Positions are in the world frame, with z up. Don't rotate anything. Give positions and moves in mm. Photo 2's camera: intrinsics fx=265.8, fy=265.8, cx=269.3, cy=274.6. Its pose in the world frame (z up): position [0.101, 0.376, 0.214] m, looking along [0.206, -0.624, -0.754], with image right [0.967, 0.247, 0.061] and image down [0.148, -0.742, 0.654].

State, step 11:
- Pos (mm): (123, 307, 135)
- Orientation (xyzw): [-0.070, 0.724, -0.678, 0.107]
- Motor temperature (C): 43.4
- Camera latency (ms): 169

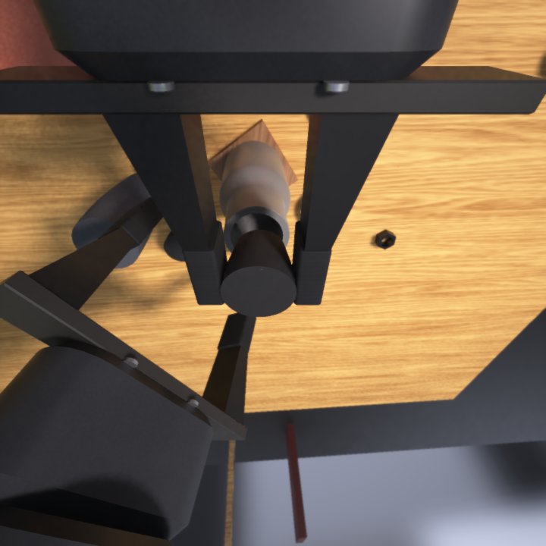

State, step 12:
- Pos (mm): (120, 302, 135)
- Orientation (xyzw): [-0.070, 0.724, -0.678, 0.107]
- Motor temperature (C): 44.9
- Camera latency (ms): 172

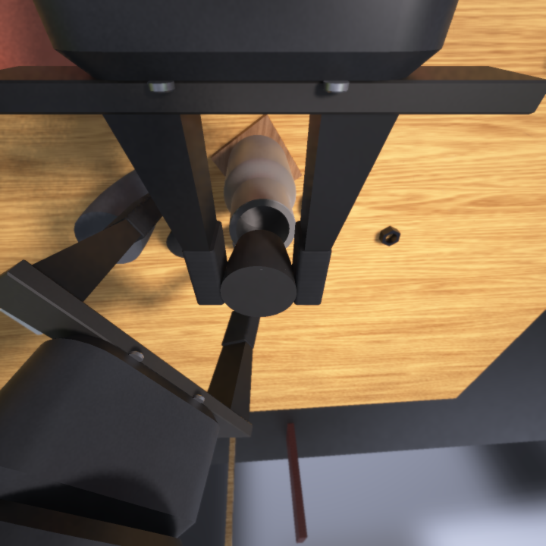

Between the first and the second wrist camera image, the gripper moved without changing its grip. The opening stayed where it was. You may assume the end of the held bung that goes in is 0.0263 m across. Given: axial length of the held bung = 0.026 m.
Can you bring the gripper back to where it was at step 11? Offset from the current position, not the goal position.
(3, 5, 0)
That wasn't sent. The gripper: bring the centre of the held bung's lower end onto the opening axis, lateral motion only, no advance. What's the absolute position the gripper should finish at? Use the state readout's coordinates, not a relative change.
(122, 300, 135)
